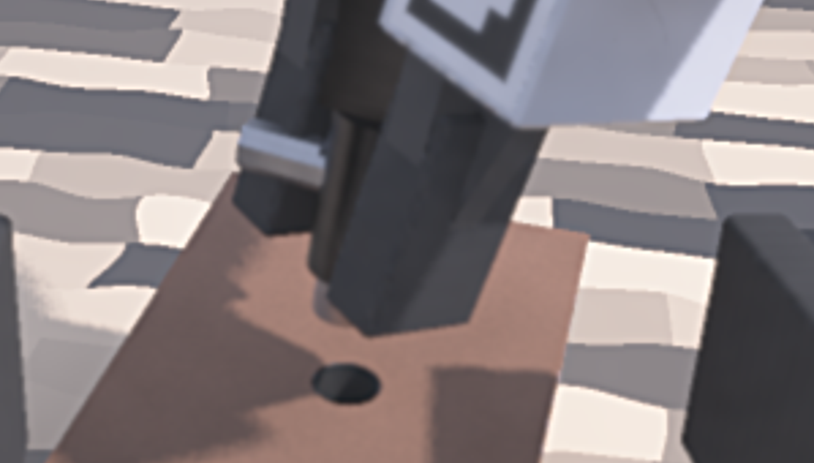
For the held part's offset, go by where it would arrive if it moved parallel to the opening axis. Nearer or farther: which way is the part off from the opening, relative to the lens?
Farther
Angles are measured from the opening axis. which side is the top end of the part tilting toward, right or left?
right
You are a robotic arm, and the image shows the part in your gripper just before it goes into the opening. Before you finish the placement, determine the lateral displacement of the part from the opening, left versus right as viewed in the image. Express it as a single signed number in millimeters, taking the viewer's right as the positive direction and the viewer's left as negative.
-1.1 mm
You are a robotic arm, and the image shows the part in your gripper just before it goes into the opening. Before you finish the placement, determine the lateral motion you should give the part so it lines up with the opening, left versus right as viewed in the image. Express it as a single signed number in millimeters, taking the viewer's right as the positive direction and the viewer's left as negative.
+1.1 mm
